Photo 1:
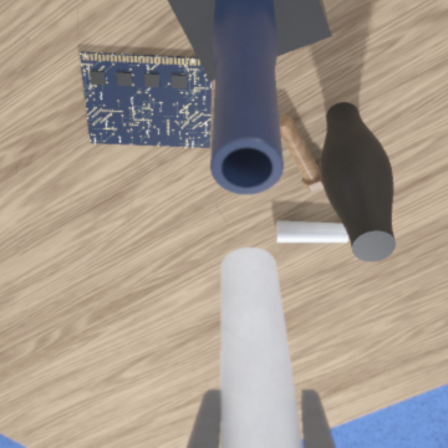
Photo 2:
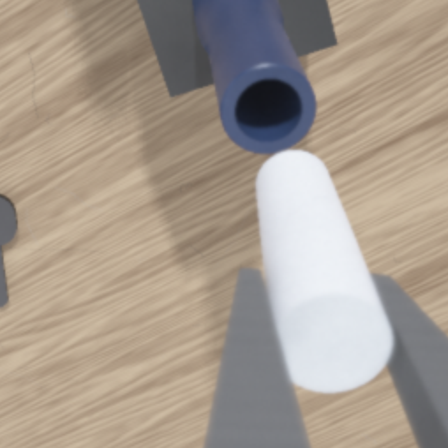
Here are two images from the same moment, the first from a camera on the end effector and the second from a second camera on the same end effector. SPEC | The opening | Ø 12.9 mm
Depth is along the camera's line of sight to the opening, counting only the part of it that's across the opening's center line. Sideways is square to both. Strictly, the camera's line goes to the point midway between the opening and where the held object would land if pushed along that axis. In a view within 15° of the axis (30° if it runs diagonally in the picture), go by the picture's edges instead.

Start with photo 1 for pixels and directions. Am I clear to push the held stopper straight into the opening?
No. Swing the held stopper's back end 2° left, pivoting on its tip. Then slide it straight in.
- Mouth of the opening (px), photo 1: (247, 168)
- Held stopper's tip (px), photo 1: (248, 266)
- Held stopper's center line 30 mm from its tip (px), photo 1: (258, 402)
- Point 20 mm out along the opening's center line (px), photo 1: (248, 224)
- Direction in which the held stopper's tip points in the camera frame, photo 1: [-0.07, -0.61, 0.79]
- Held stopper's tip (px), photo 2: (292, 184)
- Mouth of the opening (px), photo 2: (268, 110)
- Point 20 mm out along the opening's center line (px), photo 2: (282, 152)
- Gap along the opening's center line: 32.6 mm
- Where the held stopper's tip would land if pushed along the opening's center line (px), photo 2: (268, 110)
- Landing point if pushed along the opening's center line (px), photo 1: (247, 168)
